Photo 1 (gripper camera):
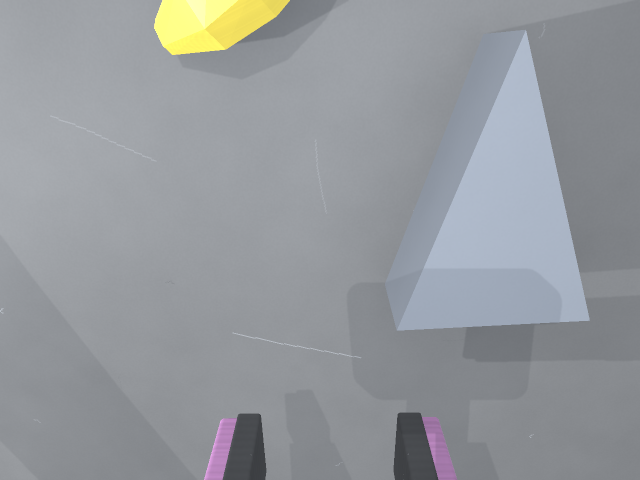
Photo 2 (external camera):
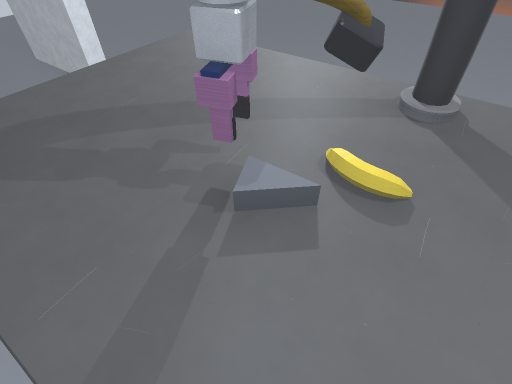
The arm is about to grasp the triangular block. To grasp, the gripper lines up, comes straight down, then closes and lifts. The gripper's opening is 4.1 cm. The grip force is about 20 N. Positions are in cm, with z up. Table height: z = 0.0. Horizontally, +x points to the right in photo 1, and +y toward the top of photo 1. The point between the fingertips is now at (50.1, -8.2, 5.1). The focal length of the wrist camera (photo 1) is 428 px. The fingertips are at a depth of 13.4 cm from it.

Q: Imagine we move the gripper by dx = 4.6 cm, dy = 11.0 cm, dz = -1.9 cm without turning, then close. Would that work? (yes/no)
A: no
